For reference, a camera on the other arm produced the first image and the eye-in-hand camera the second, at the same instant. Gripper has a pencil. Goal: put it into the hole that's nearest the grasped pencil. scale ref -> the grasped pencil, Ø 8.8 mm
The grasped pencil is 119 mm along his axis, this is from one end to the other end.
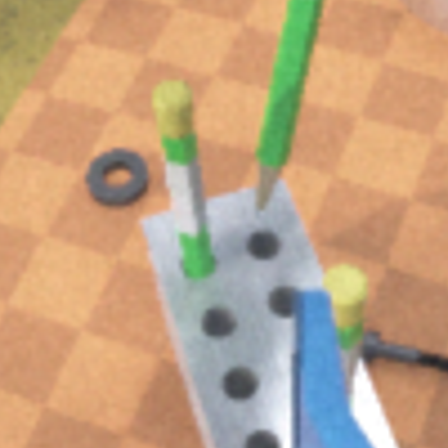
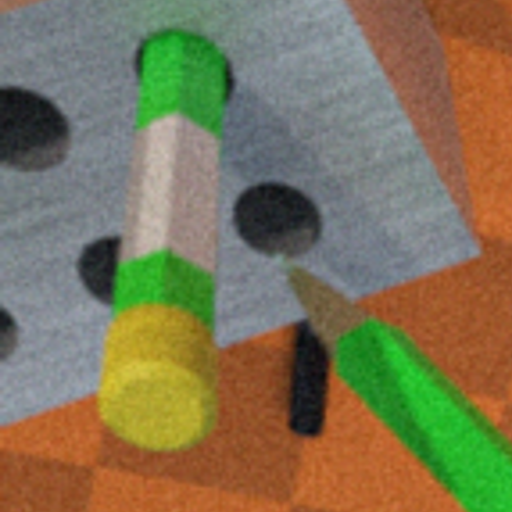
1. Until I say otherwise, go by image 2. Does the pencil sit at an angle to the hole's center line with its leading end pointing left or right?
Left
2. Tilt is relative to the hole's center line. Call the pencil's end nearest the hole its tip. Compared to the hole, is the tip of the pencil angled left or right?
Left.
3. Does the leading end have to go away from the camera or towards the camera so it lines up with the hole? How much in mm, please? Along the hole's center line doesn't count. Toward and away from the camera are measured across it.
Away, 1.3 mm
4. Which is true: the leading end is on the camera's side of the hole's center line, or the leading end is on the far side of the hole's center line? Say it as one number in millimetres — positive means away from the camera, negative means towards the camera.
-1.3
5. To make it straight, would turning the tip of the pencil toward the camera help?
No
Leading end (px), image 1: [257, 223]
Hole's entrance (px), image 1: [263, 245]
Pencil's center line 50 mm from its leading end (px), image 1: [295, 51]
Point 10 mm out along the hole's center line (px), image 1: [262, 225]
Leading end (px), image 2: [275, 254]
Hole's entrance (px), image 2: [278, 220]
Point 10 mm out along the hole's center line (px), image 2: [278, 258]
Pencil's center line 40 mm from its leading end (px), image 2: [474, 461]
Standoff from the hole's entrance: 11.5 mm
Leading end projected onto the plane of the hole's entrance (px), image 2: [274, 210]
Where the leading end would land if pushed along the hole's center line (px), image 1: [259, 245]
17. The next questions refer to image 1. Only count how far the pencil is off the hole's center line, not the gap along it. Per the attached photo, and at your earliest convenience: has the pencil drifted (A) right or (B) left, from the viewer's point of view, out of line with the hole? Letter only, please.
B
